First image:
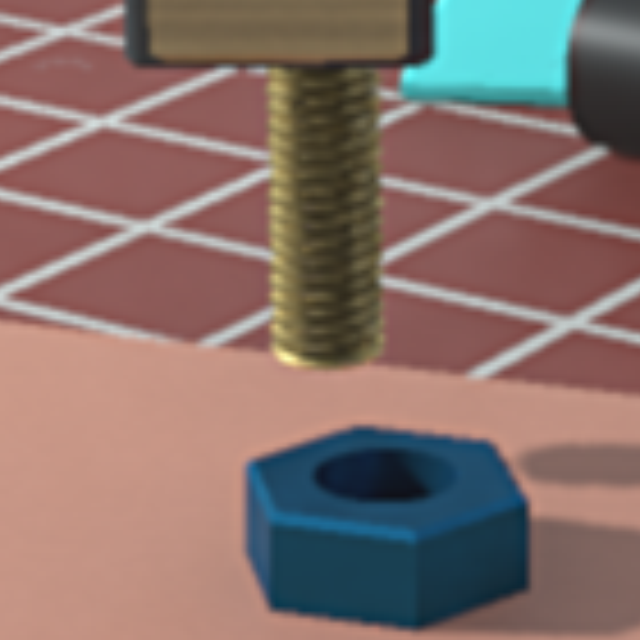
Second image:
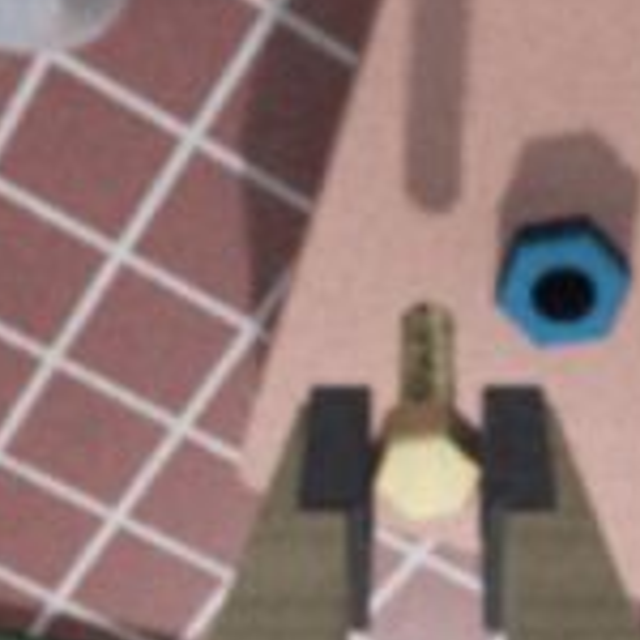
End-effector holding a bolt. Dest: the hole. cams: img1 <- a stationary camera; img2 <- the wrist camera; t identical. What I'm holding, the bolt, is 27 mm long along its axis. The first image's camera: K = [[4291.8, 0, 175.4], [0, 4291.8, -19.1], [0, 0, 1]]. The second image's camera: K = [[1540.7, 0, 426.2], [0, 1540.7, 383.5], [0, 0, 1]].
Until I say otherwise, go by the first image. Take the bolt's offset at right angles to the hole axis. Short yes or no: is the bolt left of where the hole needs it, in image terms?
Yes

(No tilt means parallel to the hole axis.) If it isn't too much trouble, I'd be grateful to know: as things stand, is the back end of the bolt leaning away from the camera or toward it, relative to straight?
Toward

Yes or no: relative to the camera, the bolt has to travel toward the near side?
Yes

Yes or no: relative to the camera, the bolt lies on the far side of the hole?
Yes
